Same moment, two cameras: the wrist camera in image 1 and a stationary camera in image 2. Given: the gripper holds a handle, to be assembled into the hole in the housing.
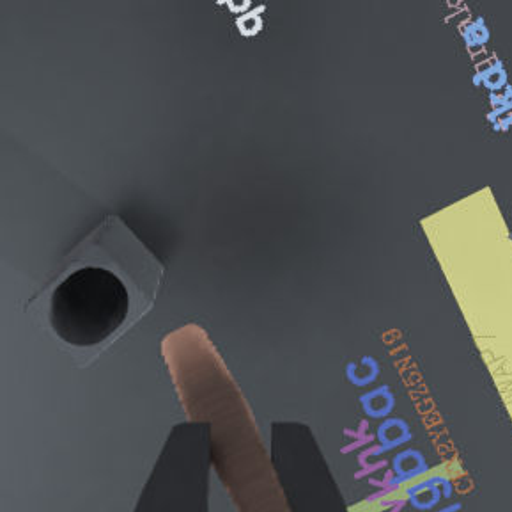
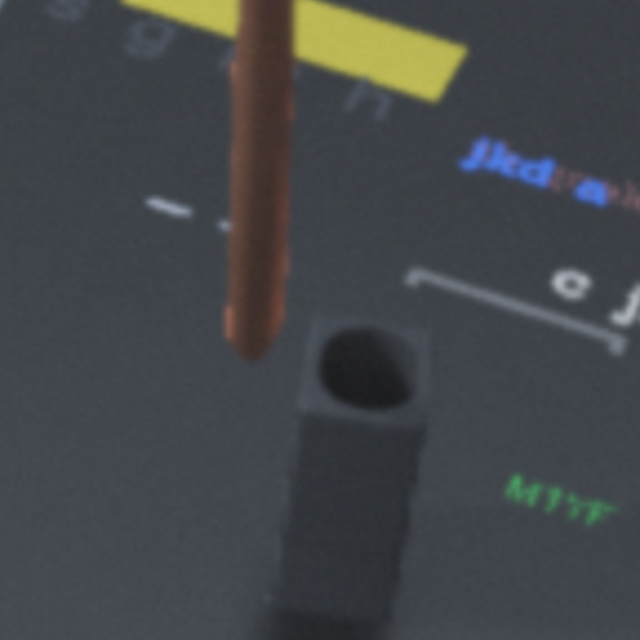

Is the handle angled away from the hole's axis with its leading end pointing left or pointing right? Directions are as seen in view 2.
right
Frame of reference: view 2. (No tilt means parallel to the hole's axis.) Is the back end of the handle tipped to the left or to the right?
left
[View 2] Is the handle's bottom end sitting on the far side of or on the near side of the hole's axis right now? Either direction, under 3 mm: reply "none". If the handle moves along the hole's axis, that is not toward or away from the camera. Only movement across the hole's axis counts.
near side
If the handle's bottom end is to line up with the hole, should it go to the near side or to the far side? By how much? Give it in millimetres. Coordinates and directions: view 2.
far side, 12.0 mm
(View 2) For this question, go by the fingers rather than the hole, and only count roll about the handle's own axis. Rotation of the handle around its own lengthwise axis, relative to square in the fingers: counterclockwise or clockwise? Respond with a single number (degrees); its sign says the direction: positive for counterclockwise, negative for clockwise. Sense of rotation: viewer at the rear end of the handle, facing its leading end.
+26
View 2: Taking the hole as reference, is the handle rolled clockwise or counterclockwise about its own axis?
clockwise
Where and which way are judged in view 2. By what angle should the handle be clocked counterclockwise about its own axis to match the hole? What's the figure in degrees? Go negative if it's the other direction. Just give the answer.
+16
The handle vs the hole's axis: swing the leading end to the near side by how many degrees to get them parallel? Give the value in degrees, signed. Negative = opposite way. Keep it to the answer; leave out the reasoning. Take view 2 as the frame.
+8
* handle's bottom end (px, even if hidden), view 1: (182, 339)
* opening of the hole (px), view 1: (88, 306)
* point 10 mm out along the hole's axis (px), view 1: (82, 318)
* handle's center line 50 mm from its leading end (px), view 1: (215, 407)
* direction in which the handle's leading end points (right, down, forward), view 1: [-0.15, -0.28, 0.95]
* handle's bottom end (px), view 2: (254, 345)
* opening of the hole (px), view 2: (369, 368)
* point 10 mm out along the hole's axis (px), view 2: (378, 313)
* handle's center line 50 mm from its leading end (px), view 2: (264, 76)
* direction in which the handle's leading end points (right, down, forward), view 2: [-0.04, 0.75, 0.66]
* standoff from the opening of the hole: 11.3 mm
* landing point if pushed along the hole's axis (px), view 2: (245, 408)
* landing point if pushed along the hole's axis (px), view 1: (185, 325)
